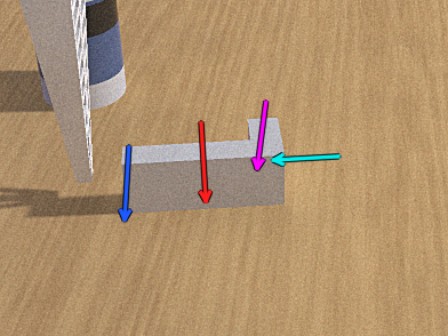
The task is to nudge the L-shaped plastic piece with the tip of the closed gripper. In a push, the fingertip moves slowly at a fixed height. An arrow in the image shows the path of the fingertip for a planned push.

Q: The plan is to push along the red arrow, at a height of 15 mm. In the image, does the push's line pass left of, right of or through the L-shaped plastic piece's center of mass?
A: Left of it

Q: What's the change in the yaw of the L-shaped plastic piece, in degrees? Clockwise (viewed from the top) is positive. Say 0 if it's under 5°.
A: -30
